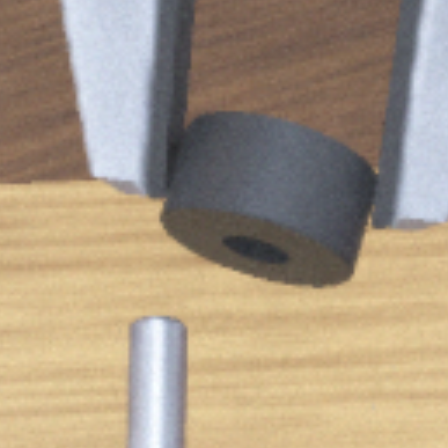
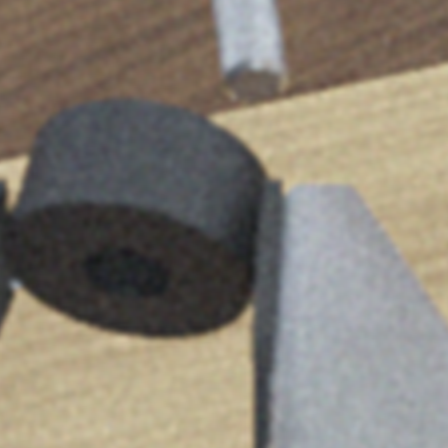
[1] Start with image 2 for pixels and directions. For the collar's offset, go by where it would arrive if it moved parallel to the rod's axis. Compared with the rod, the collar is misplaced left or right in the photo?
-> Left
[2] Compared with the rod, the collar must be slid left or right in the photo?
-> Right
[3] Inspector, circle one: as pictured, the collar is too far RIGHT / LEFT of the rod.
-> Left
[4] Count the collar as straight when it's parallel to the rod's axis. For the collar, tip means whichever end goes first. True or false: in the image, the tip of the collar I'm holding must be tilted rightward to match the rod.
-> False
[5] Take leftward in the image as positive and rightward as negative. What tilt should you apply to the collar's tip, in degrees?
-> 15.5°
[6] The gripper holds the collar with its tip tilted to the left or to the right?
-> The tip is tilted to the right.
